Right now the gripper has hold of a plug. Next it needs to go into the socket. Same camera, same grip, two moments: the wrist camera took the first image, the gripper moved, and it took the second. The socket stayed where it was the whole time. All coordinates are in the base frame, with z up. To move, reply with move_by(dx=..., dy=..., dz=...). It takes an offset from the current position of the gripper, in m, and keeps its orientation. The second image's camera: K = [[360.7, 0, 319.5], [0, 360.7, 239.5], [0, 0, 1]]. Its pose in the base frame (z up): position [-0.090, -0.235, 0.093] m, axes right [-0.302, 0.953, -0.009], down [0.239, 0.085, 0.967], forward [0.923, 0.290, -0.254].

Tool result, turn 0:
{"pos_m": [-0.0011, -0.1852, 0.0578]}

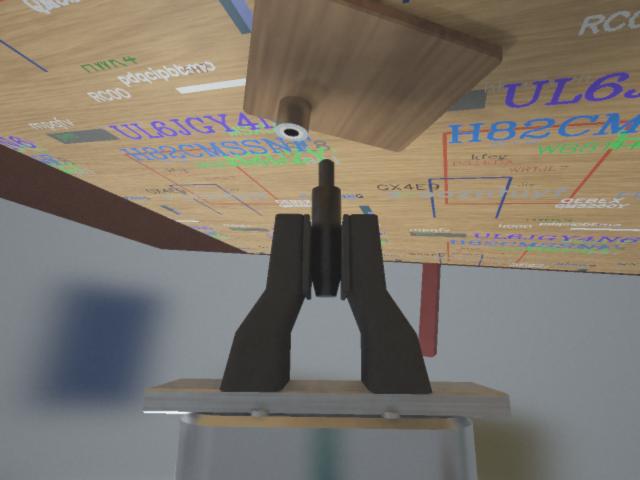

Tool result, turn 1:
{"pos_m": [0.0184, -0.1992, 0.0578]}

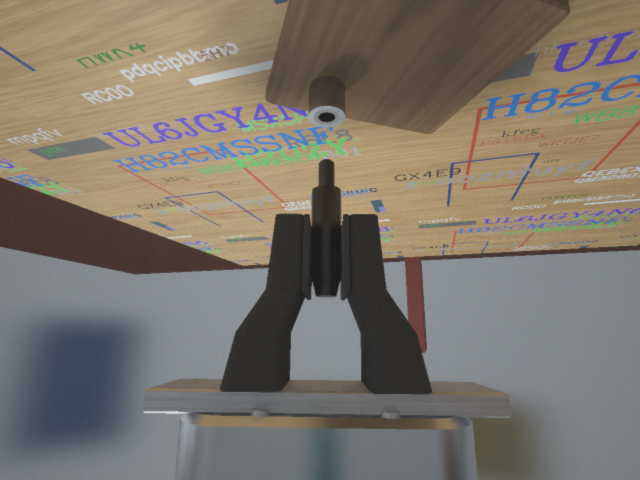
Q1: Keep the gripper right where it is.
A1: move_by(dx=0.0000, dy=0.0000, dz=0.0000)
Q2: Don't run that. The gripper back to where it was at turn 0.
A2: move_by(dx=-0.0195, dy=0.0140, dz=0.0000)
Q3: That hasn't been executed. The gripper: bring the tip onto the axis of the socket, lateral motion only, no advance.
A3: move_by(dx=-0.0002, dy=-0.0001, dz=0.0000)
